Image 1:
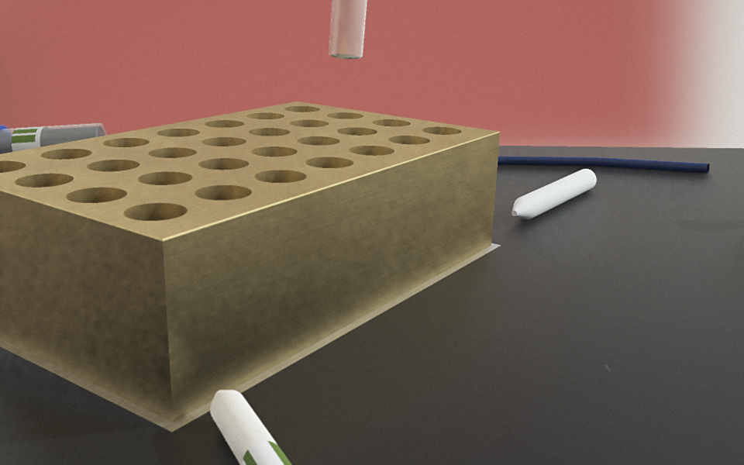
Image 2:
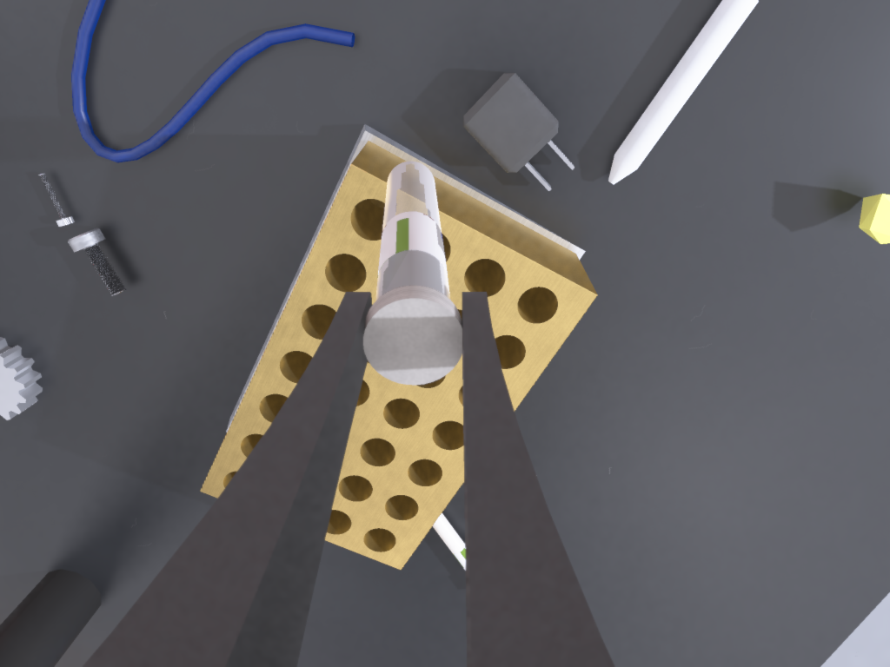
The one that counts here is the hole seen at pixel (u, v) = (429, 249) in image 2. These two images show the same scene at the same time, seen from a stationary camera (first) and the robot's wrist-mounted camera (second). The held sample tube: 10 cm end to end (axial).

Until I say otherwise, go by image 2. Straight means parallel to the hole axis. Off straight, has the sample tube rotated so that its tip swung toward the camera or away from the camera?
Toward the camera
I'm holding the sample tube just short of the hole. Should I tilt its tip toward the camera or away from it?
Away from the camera.
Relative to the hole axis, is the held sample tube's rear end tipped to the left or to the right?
right
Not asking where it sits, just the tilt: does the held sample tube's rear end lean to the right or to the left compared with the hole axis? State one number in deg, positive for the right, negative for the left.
5
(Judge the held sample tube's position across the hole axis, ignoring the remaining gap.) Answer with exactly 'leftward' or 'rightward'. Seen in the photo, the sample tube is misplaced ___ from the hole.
leftward
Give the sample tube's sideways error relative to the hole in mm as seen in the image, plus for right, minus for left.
-10.4 mm
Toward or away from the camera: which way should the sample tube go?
Away from the camera
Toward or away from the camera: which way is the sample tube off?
Toward the camera
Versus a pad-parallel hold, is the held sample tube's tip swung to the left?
yes
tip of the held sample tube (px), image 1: (345, 56)
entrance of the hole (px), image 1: (345, 115)
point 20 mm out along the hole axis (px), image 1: (345, 68)
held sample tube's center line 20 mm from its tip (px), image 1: (348, 11)
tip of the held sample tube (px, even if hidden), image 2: (411, 184)
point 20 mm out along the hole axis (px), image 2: (427, 268)
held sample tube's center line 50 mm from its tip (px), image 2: (412, 241)
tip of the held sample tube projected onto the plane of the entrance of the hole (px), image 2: (415, 169)
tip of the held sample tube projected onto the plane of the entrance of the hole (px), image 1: (344, 104)
